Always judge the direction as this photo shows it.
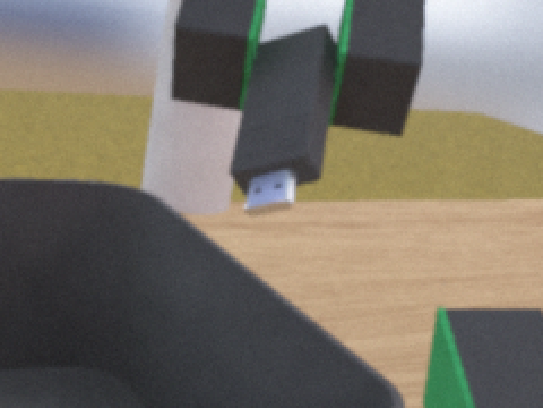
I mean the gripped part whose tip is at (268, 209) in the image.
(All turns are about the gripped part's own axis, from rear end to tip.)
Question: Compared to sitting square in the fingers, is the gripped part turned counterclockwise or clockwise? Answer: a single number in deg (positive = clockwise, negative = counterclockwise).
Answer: -31.5

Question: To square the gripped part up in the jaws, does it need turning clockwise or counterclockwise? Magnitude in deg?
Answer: clockwise, 31.5 degrees
